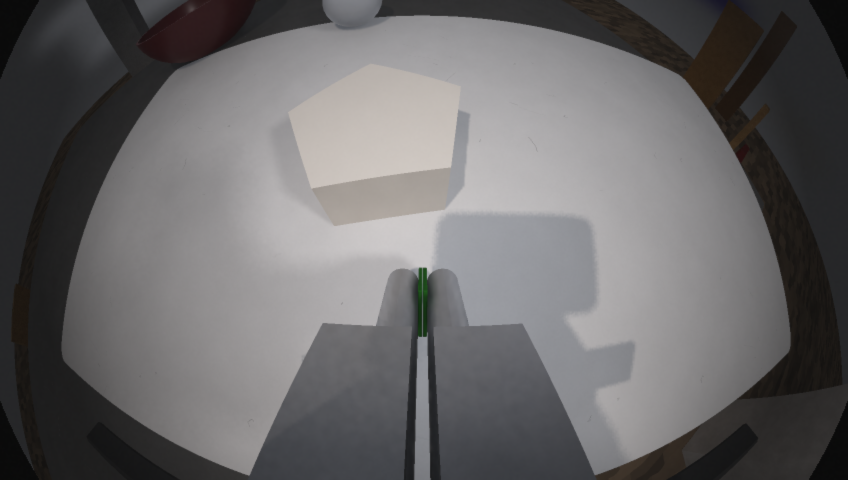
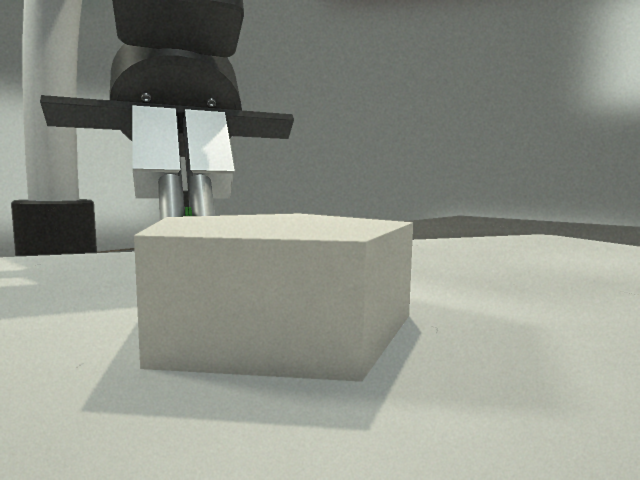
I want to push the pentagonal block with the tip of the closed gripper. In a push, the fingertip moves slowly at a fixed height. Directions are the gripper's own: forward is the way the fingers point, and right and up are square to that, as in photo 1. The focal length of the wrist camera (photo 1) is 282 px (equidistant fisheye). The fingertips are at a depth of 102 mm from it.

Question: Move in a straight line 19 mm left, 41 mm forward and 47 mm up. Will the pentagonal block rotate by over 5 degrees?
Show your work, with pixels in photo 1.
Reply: The push goes from (422, 288) to (382, 155).
In photo 1, it goes mostly up.
The center of mass is at (378, 137).
The push's line passes through the center of mass.
Pushing up, through the center of mass, slides it with almost no turn.
Answer: No
